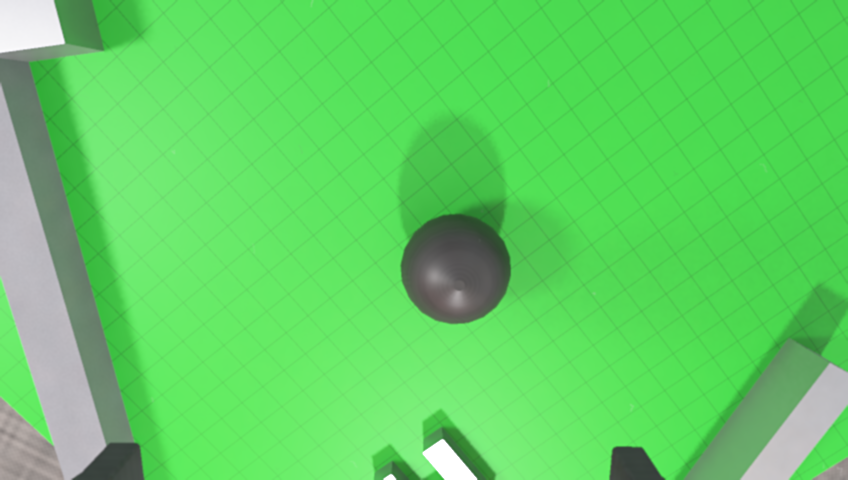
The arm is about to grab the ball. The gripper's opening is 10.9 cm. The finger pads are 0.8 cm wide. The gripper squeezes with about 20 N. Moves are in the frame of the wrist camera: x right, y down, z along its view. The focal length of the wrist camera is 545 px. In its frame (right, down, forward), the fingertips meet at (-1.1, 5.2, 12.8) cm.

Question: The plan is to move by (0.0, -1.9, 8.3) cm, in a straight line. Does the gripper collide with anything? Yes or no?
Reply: No

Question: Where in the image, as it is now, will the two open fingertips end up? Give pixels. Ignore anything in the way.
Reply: (254, 324) and (535, 326)

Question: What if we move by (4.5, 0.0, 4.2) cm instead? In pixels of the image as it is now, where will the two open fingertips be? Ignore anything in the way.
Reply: (359, 406) and (709, 409)

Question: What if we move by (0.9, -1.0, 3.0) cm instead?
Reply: (229, 385) and (605, 388)
